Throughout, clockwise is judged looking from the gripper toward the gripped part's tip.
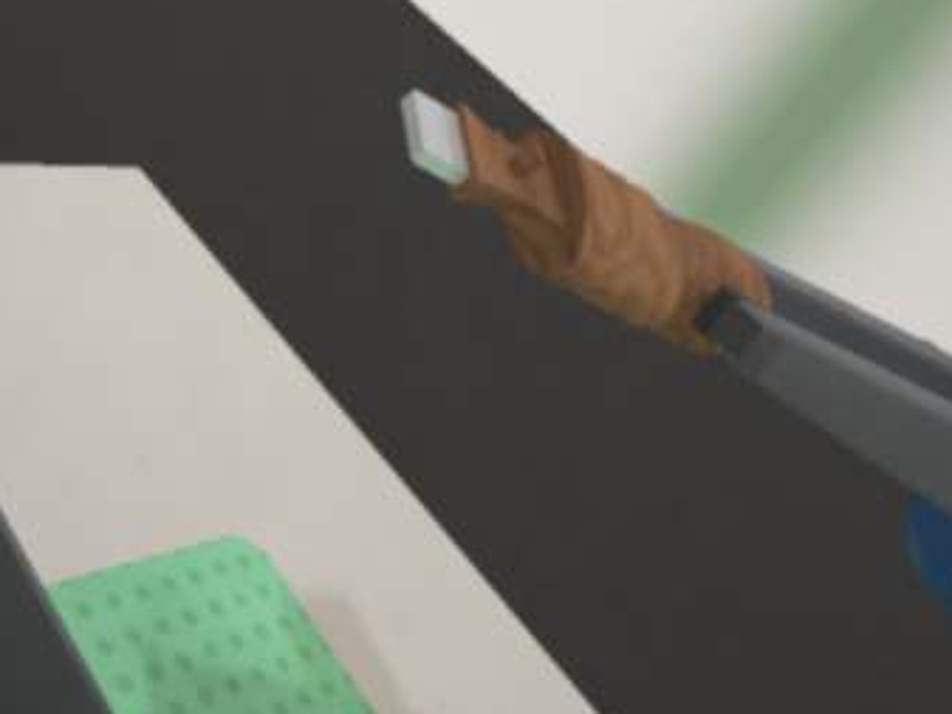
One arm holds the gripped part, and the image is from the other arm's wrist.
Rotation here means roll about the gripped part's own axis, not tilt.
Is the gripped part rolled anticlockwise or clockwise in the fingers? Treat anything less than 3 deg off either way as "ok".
Anticlockwise
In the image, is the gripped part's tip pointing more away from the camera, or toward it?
Toward
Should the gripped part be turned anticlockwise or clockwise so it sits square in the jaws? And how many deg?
25 deg clockwise
